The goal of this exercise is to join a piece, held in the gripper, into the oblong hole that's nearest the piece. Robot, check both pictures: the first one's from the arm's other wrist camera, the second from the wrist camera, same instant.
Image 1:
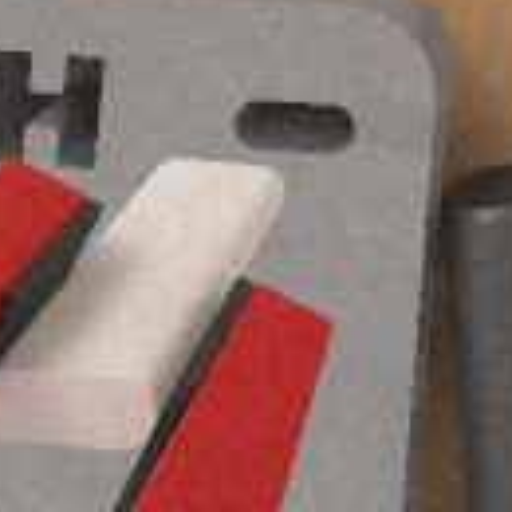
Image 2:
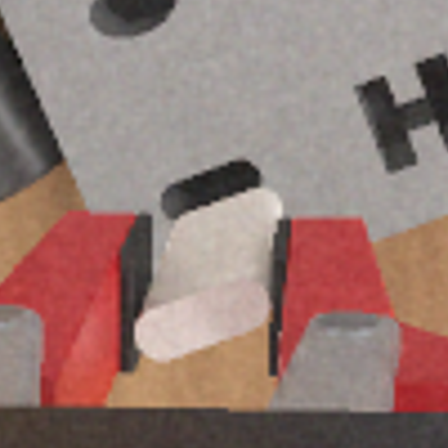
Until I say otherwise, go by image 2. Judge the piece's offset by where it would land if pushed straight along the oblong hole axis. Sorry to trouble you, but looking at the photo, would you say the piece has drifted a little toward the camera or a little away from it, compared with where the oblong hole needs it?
toward
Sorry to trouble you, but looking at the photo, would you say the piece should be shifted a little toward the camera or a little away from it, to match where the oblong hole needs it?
away
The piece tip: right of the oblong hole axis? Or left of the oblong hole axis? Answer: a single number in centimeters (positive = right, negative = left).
0.28
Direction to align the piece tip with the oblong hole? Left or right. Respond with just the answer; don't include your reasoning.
left
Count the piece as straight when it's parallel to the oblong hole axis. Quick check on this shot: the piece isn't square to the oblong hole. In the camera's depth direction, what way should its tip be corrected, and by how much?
Toward the camera, 2°
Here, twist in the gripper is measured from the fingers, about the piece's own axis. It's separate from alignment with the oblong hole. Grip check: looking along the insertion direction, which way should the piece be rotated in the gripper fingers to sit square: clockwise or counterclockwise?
Clockwise
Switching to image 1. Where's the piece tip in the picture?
[218, 188]
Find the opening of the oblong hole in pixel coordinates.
[294, 127]
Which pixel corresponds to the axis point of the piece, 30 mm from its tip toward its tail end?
[93, 368]
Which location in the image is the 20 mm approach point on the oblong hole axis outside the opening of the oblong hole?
[245, 204]
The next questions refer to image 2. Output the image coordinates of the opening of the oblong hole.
[210, 191]
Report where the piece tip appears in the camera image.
[227, 221]
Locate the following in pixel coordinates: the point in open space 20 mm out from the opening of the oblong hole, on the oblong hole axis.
[197, 241]
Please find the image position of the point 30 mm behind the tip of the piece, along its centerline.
[206, 303]
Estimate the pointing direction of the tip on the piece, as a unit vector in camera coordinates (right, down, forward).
[-0.02, -0.19, 0.98]
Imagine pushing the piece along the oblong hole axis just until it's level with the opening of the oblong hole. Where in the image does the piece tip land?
[236, 181]
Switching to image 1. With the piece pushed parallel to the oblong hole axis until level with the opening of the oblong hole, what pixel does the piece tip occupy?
[263, 125]
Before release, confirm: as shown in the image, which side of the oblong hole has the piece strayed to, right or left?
Left
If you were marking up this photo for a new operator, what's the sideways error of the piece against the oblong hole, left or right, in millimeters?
Left, 3.4 mm
